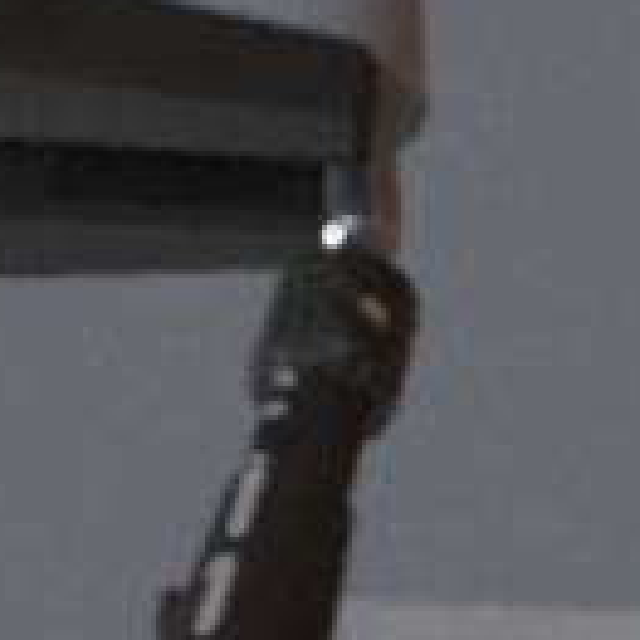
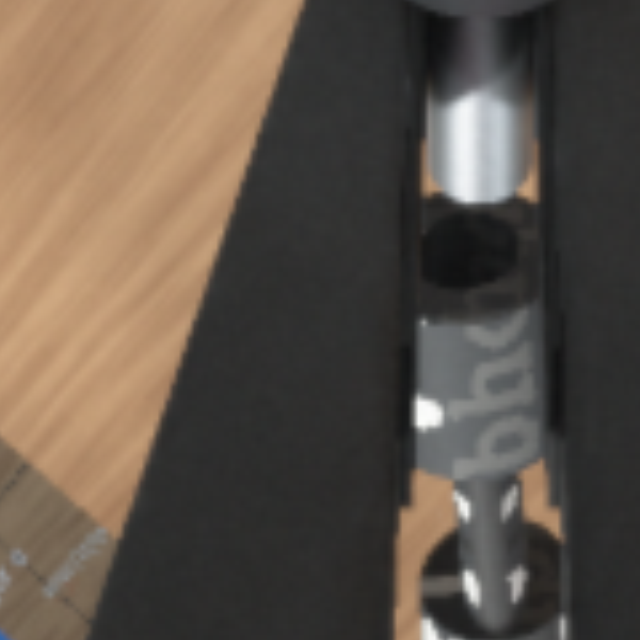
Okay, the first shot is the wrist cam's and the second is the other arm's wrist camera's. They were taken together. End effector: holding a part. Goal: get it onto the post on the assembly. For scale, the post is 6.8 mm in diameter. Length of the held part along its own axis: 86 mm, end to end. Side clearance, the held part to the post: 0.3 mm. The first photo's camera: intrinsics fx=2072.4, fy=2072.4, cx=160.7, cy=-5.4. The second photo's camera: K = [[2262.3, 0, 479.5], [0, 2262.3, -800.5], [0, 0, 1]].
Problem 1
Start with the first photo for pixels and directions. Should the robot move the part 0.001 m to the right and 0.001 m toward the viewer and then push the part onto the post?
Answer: Not yet. Tilt the part's rear end 11° to the right and 5° away from the viewer, pivoting on its leading end. Then make that move, and slide it straight on.
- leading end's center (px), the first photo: (348, 299)
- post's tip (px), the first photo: (363, 247)
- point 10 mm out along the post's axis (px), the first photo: (365, 329)
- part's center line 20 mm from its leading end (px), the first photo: (302, 459)
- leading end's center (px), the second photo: (464, 250)
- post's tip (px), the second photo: (480, 170)
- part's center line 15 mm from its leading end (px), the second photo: (483, 445)
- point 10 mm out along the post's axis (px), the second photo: (480, 281)
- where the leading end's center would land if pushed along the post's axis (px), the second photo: (464, 187)
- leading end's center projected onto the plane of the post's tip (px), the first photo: (347, 255)
